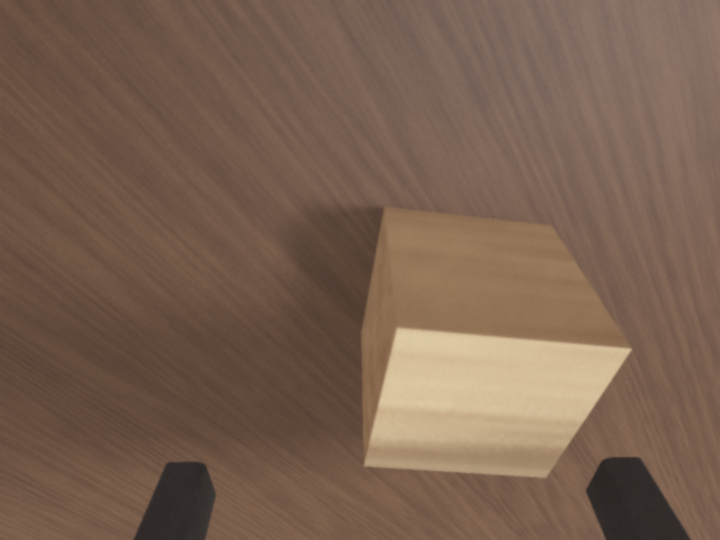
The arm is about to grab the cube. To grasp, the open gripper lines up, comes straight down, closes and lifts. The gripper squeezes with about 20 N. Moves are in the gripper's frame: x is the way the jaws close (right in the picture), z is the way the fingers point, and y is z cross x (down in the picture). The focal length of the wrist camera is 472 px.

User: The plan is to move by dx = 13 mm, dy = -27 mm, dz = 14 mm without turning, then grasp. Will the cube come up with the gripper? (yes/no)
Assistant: yes

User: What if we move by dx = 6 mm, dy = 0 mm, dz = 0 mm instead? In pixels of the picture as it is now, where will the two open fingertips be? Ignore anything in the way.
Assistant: [239, 480] and [620, 476]

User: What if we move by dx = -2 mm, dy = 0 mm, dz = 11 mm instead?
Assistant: [212, 436] and [564, 433]

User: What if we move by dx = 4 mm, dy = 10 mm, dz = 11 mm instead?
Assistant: [243, 460] and [577, 456]

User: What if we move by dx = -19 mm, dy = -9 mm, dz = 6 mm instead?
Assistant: [124, 434] and [508, 430]
